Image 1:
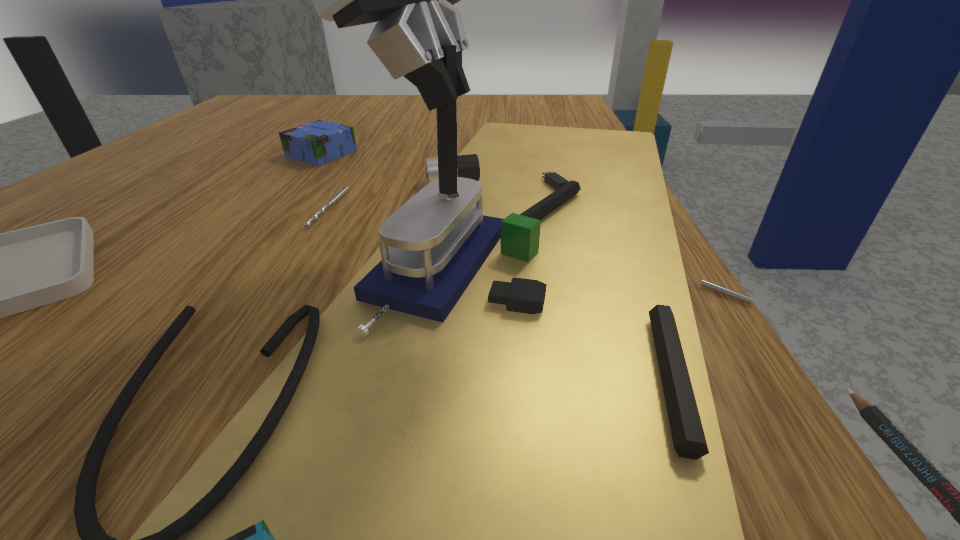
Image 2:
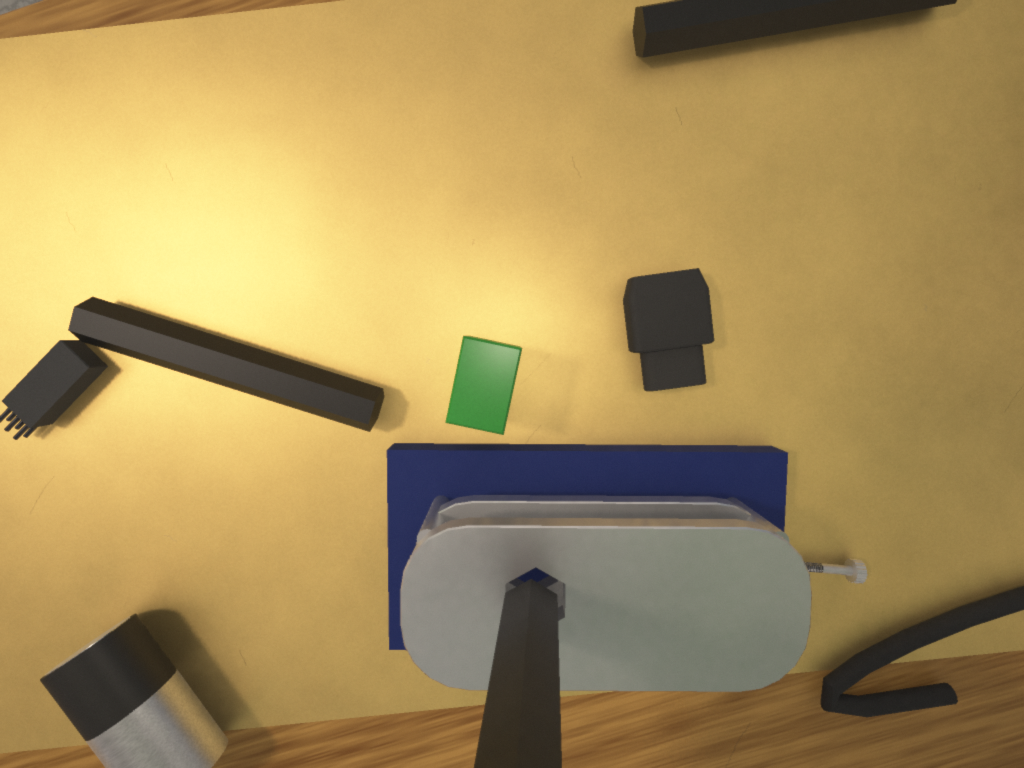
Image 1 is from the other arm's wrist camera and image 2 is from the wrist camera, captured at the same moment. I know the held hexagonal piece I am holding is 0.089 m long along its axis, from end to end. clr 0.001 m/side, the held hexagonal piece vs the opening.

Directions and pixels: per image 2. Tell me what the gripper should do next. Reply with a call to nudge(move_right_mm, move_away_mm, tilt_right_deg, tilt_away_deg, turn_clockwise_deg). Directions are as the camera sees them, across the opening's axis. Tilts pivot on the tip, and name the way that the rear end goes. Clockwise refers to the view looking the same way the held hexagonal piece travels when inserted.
nudge(1.2, -0.7, 4, 1, 0)

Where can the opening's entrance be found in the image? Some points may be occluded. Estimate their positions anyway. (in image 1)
(448, 194)

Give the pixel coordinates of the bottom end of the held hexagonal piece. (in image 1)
(447, 191)

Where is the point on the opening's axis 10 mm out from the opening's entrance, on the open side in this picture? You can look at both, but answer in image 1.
(447, 181)

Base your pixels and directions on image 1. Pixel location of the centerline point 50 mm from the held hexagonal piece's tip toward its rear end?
(446, 115)

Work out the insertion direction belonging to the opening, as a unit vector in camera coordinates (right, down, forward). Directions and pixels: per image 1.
[0.01, 0.82, 0.57]

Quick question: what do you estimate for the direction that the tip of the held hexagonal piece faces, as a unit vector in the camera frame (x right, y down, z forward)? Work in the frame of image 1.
[-0.02, 0.86, 0.51]

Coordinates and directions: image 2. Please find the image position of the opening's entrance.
(535, 600)

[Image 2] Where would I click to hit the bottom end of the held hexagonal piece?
(531, 608)

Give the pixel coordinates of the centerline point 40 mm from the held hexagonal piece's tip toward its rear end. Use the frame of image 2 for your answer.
(522, 728)

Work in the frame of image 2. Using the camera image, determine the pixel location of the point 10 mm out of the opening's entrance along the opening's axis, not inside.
(537, 622)

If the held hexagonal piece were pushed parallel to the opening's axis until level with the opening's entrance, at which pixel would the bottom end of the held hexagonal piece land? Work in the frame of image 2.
(530, 603)

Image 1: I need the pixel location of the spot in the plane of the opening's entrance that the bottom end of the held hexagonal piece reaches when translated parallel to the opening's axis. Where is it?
(448, 194)
